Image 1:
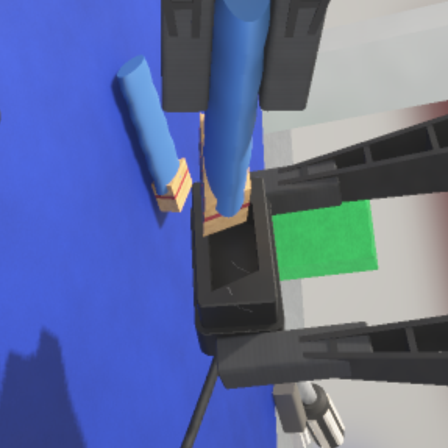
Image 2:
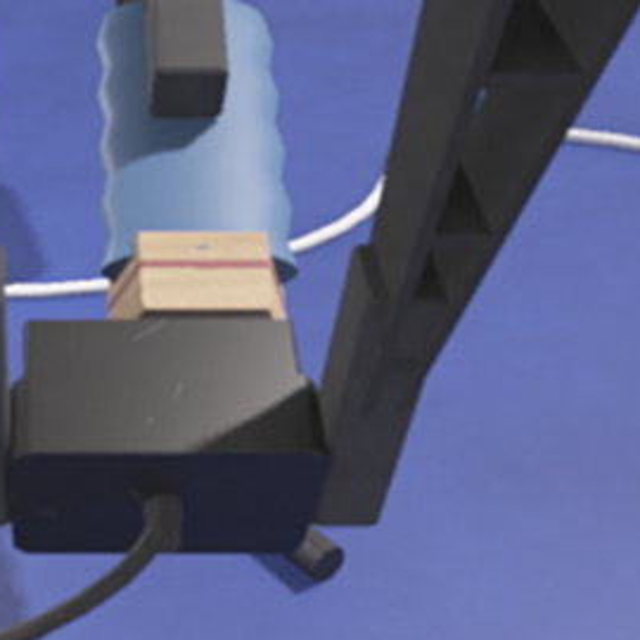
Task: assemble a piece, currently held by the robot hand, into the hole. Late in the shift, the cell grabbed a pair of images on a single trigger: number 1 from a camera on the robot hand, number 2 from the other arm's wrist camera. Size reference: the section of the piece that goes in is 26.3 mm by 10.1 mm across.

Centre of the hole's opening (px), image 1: [231, 237]
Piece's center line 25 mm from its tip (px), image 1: [228, 122]
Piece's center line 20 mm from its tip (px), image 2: [196, 222]
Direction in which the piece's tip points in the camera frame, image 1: [0.01, 0.63, 0.77]
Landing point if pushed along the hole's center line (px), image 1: [224, 211]
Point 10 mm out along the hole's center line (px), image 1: [229, 214]
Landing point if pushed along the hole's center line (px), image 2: [207, 373]
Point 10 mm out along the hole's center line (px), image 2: [149, 314]
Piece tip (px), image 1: [221, 191]
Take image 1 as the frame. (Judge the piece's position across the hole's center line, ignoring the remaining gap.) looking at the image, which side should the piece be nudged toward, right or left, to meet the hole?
right
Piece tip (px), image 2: [203, 330]
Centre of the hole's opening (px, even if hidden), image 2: [153, 366]
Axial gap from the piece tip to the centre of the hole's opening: 8.3 mm
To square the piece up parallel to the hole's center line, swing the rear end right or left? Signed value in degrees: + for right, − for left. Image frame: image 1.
-7
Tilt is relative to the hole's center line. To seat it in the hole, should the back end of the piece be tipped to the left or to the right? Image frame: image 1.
left
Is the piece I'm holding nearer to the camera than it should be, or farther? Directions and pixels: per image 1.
It's farther than it should be.
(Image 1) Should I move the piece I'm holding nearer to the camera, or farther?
I should move it nearer.
